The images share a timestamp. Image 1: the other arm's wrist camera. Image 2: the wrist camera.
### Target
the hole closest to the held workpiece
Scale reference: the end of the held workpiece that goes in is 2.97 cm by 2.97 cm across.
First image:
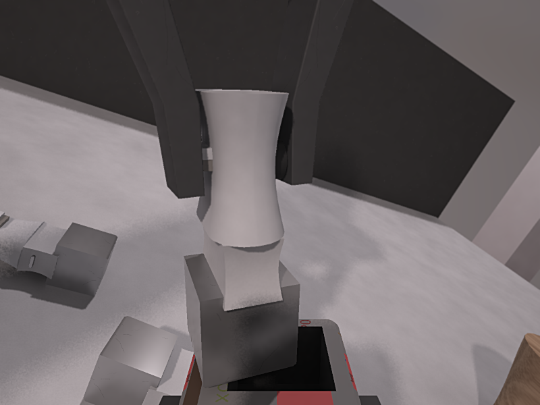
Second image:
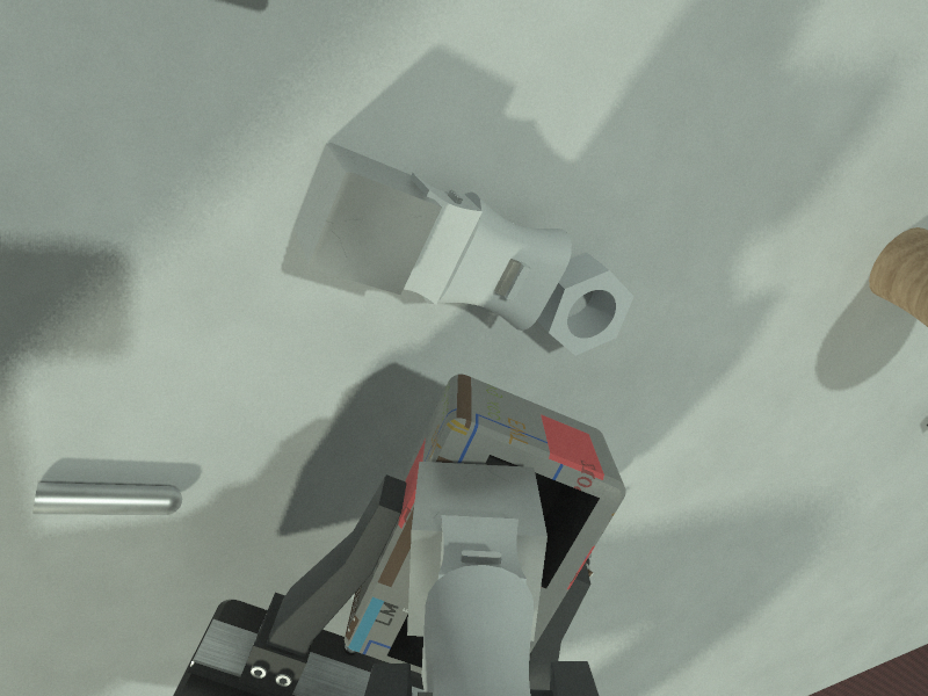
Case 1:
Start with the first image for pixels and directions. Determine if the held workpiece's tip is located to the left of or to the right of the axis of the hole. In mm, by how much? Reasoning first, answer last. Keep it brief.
Tip at (238, 347), hole at (280, 354)
Gap along the axis ≈ 2.4 mm
Pushed straight in, it lands at (238, 353)
Its miss has a component of 41.5 px left
Scale that way ≈ 2.93 px/mm
Offset = 41.5 / 2.93 = 14.2 mm
Answer: 14.2 mm left

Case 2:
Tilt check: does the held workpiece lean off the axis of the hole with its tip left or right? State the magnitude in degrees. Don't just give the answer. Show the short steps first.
Tip at (238, 347)
50 mm back along its center line: (237, 208)
If it were straight, that would be at (234, 207)
The difference has a component of 3.0 px right
At about 3.32 px/mm, that's 3.0 / 3.32 = 0.9 mm
Its rear end leans asin(0.9 / 50) = 1° that way, so its tip points left
Answer: 1 degree left

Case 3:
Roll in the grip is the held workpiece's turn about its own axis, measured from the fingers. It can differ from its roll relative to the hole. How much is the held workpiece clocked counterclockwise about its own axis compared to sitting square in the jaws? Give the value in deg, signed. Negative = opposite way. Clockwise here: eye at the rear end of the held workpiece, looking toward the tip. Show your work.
Across its tip, its midline runs from (197, 357) to (277, 339)
Square in the fingers, that would run from (197, 359) to (275, 337)
So it's rolled about 5° clockwise
Answer: -5

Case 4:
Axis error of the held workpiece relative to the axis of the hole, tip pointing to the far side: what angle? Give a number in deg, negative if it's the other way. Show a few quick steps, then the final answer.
Tip at (238, 347)
50 mm back along its center line: (237, 208)
If it were straight, that would be at (234, 207)
The difference has a component of 1.0 px to the near side
At about 0.99 px/mm, that's 1.0 / 0.99 = 1.0 mm
Its rear end leans asin(1.0 / 50) = 1° that way, so its tip points to the far side
Answer: 1

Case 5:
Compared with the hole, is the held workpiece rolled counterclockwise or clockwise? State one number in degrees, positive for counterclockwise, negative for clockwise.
20

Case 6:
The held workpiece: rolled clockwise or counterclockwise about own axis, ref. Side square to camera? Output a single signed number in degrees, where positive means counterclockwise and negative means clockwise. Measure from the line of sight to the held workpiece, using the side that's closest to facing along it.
15
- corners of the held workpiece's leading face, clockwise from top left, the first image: (190, 331), (263, 316), (293, 366), (205, 388)
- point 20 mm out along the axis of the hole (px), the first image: (280, 302)
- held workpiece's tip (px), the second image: (472, 509)
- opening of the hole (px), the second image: (519, 524)
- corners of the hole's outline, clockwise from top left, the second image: (489, 454), (600, 498), (546, 588), (440, 549)
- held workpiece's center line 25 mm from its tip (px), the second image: (474, 573)
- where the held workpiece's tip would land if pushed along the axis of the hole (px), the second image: (472, 504)
